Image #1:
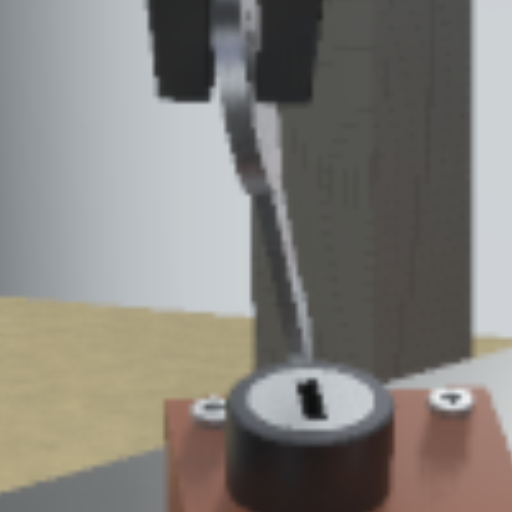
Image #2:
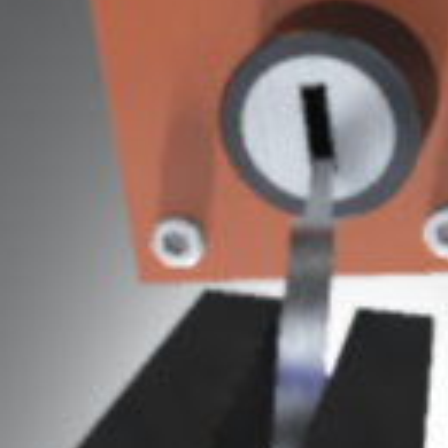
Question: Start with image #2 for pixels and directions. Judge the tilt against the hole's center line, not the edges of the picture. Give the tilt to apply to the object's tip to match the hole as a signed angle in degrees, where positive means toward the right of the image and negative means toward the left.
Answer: +12°
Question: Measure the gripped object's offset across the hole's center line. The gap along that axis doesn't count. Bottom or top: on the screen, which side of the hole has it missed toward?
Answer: bottom
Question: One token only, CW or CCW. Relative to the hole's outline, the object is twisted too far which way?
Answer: CW
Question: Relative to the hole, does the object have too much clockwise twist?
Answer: Yes.
